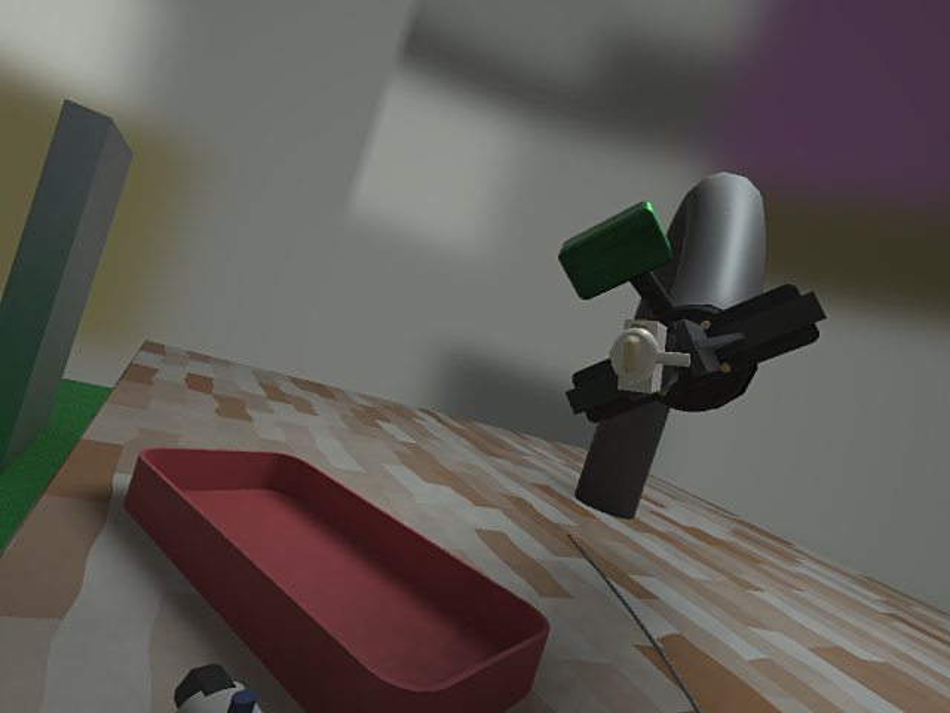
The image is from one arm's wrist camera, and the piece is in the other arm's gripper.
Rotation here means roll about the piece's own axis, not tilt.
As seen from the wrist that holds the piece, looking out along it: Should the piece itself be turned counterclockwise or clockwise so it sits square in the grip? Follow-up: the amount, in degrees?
29 deg clockwise
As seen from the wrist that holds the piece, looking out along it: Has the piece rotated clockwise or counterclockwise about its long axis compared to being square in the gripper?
counterclockwise
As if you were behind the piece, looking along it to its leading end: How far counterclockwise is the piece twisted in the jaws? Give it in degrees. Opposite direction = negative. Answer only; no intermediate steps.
+29
